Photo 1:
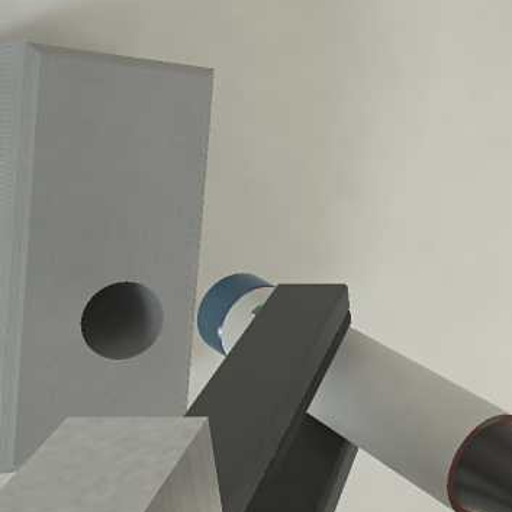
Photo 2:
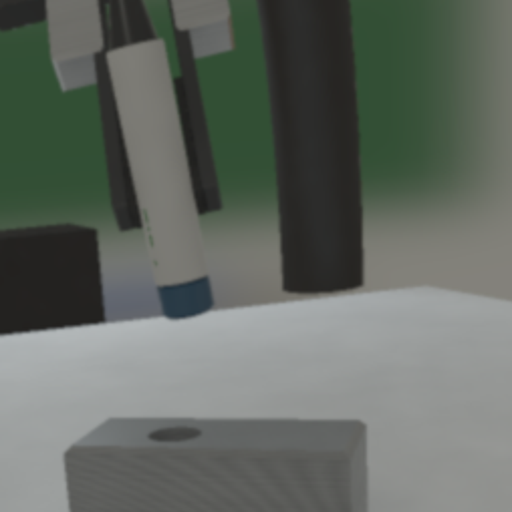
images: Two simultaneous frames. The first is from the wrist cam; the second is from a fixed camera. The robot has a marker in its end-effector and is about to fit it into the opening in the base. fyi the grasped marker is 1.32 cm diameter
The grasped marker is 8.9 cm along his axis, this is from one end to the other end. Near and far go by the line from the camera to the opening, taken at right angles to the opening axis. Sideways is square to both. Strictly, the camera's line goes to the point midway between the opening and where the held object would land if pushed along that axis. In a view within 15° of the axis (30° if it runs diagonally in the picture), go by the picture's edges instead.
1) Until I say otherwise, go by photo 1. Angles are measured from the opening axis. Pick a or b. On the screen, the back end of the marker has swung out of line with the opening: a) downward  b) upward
a

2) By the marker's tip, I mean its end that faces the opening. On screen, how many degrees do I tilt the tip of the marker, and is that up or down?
3°, down

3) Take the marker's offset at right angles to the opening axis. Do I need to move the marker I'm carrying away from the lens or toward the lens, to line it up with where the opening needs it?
I need to move it toward the lens.

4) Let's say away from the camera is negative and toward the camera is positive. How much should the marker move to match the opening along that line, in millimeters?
+1.2 mm

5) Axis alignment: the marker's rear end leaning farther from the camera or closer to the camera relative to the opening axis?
farther

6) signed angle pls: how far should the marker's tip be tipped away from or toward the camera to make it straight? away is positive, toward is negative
+7°

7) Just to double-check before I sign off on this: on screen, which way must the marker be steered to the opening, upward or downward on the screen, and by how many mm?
Downward, 9.8 mm

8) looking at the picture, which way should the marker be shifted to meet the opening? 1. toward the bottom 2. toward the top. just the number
1
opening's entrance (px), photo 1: (123, 320)
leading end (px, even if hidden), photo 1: (233, 310)
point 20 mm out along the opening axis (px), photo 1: (163, 344)
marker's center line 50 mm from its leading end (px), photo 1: (424, 426)
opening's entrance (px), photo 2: (174, 434)
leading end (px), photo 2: (189, 313)
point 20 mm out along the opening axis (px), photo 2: (169, 360)
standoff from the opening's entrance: 33.0 mm
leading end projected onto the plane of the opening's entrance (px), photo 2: (197, 440)
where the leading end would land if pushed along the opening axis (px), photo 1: (159, 276)
